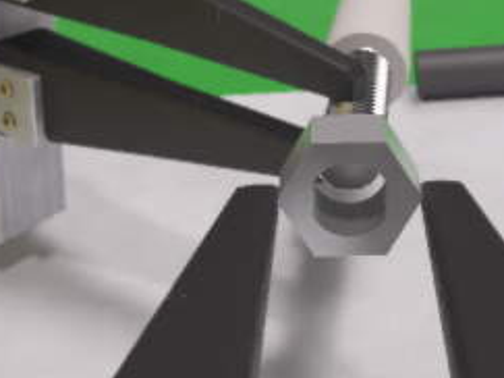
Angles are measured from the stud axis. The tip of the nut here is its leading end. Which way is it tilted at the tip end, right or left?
left
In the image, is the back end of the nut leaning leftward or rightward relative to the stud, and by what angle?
Rightward, 5°
